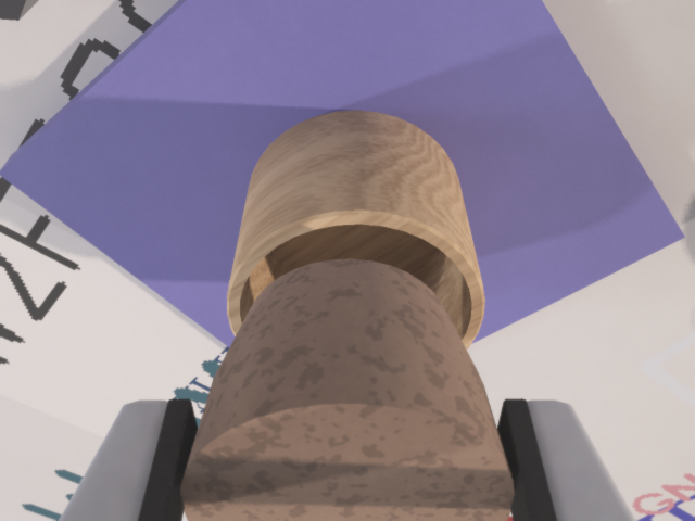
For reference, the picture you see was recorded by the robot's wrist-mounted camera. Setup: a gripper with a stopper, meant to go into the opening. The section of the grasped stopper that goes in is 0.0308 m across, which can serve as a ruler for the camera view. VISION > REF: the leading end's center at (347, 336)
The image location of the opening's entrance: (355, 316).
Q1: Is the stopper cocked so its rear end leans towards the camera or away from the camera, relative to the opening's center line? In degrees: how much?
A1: 0°

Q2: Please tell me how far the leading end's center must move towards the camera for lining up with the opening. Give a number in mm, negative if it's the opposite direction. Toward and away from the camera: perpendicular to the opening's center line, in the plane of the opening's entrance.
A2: -4

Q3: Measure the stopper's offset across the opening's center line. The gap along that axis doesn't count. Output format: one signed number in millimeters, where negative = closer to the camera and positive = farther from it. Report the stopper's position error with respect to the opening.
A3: -4

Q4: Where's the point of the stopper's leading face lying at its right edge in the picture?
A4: (448, 336)

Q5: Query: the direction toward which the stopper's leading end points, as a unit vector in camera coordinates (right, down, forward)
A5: [0.00, -0.64, 0.77]

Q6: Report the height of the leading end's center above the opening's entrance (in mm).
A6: 7

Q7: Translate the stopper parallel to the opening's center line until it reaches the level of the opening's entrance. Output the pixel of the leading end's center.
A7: (347, 296)

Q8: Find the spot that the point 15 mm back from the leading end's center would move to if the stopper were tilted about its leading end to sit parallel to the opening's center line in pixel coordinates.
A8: (347, 437)

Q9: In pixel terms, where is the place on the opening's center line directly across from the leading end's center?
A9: (356, 357)
